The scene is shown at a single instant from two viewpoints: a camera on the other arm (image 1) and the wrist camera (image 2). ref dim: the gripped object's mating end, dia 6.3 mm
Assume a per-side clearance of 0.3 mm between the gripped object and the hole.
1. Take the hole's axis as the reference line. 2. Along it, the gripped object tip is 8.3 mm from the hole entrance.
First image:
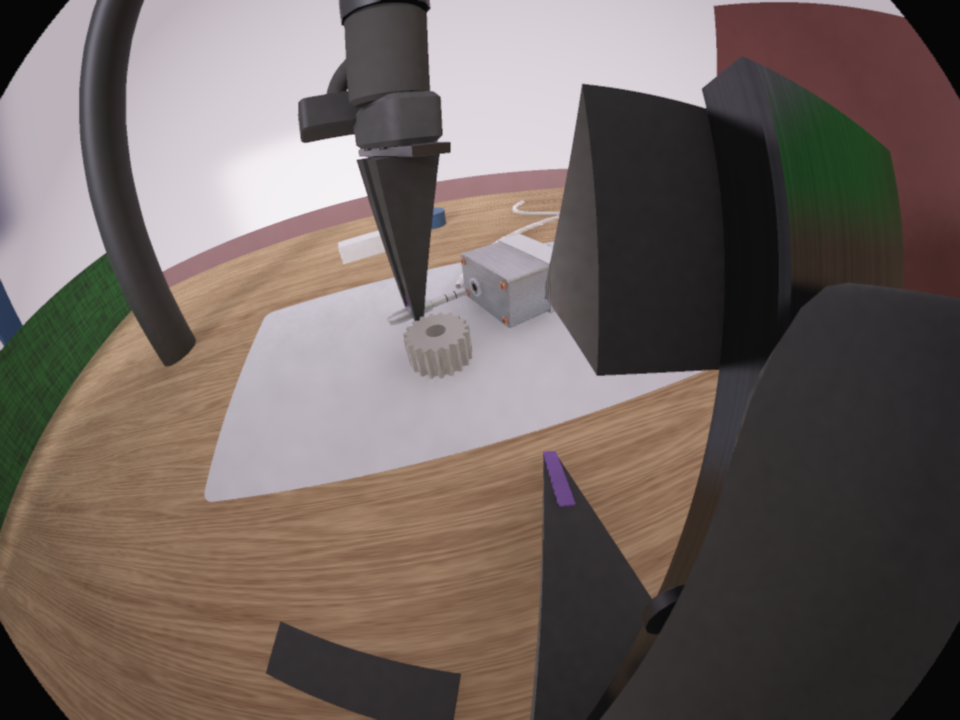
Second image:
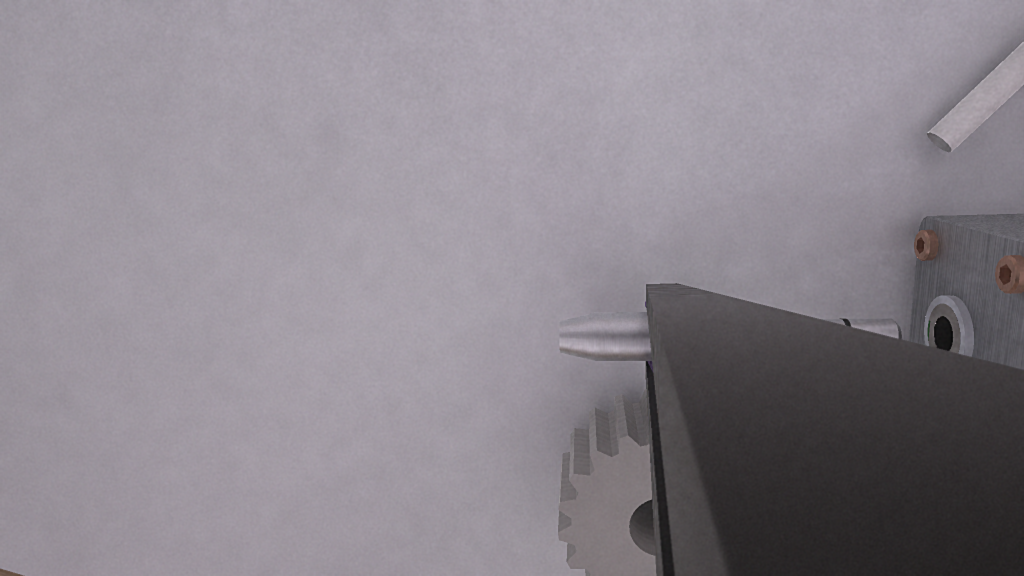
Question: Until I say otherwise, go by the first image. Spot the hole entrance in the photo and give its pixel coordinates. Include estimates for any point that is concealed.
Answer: [474, 287]
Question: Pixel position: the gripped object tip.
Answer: [465, 290]
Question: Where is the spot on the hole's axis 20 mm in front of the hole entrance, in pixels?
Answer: [451, 296]
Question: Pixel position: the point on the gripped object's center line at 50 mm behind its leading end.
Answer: [405, 314]
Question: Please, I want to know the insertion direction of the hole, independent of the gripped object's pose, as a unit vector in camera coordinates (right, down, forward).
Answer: [0.84, -0.40, 0.35]
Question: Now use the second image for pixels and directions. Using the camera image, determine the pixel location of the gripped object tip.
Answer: [896, 335]
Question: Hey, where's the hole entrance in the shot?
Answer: [943, 334]
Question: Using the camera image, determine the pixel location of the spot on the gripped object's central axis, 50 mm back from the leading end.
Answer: [626, 336]
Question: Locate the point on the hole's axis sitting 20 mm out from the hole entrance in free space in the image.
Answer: [831, 335]
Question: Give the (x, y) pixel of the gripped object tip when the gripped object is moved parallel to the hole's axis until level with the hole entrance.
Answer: [943, 334]
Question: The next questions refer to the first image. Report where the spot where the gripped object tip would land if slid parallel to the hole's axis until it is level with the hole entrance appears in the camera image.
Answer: [474, 287]
